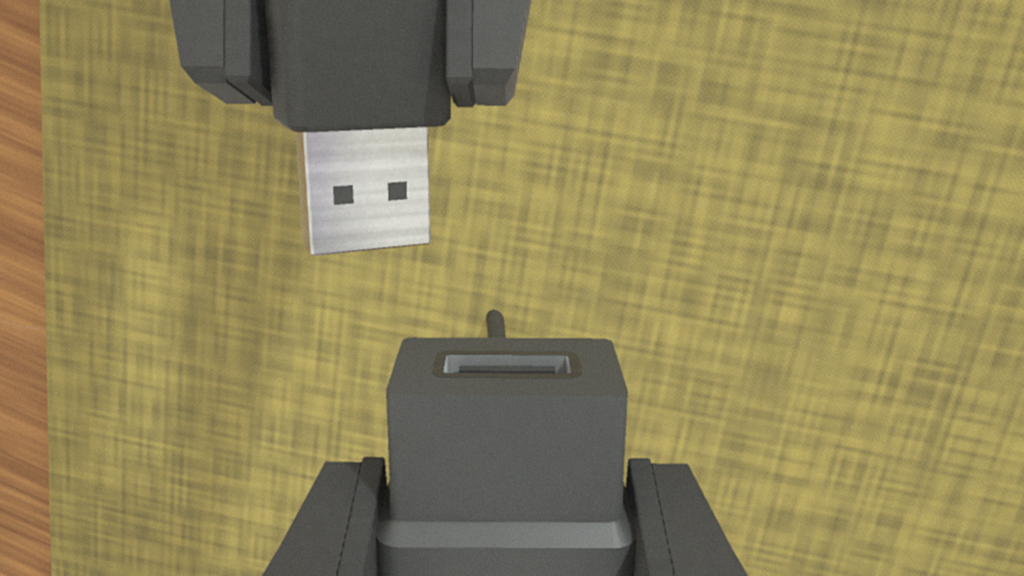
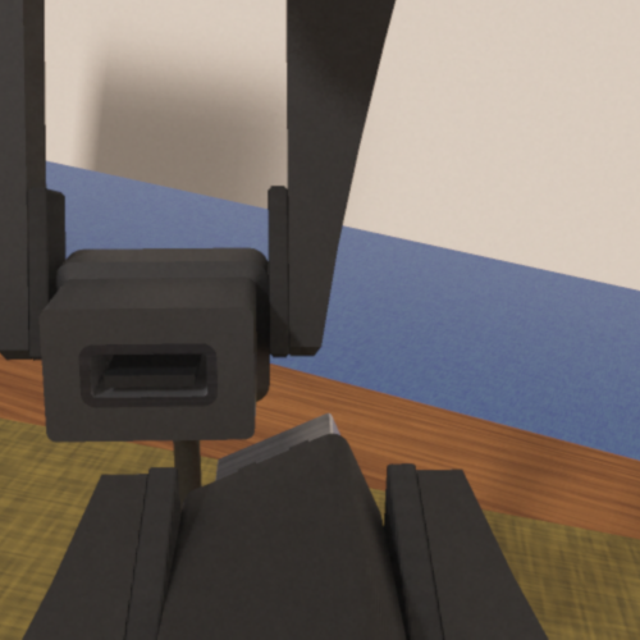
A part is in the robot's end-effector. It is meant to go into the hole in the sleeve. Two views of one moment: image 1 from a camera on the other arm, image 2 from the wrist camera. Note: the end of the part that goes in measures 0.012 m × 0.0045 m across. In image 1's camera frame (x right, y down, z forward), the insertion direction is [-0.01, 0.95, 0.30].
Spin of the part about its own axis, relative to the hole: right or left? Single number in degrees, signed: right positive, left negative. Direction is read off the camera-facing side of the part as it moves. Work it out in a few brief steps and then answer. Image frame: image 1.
Across its tip, its midline runs from [306, 251] to [424, 239]
Matched to the hole, that would run from [307, 244] to [427, 245]
So it's rolled about 23° right
Answer: 23

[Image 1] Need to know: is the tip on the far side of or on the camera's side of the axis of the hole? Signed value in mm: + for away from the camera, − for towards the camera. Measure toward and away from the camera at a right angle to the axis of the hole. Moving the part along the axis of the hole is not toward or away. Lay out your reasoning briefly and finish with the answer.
Image 1: tip at [367, 245], hole at [507, 364]
Image 2: tip at [282, 454], hole at [148, 375]
Let g be the gap along the axis, d the offset away from image 1's camera, and s the offset to the right in image 1
s ≈ -13.6 mm
In image 1 it looks 11.8 mm out along the axis: 0.92 g + 0.38 d + 0.03 s = 11.8
In image 2 it looks 3.2 mm out along the axis: 0.34 g + 0.85 d + 0.4 s = 3.2
Solving: g = 10.9 mm, d = 5.8 mm
Answer: 5.8

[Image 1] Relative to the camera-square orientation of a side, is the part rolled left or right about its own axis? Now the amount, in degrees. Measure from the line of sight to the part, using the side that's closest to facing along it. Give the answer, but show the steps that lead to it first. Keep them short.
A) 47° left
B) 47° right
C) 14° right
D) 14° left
Across its tip, its midline runs from [306, 251] to [424, 239]
Square to the camera, that would run from [305, 247] to [427, 243]
So it's rolled about 14° right
Answer: C

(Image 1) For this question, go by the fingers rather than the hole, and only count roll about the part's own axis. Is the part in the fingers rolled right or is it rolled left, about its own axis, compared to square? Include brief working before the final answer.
Across its tip, its midline runs from [306, 251] to [424, 239]
Square in the fingers, that would run from [307, 244] to [427, 245]
So it's rolled about 23° right
Answer: Right
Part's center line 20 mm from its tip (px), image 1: [358, 36]
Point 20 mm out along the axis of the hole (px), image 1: [508, 162]
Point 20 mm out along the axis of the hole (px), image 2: [123, 449]
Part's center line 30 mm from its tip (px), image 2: [284, 621]
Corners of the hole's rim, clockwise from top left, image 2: [89, 354], [206, 353], [207, 396], [91, 397]
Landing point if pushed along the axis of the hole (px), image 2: [282, 414]
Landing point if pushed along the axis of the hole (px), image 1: [371, 346]

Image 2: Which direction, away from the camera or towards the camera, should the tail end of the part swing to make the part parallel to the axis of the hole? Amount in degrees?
0°
